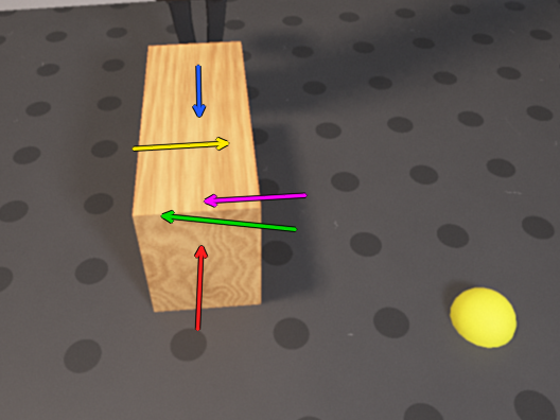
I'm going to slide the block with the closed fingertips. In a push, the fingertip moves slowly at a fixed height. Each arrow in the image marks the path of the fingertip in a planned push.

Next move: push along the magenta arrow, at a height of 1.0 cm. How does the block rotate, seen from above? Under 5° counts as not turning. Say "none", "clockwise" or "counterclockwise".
none
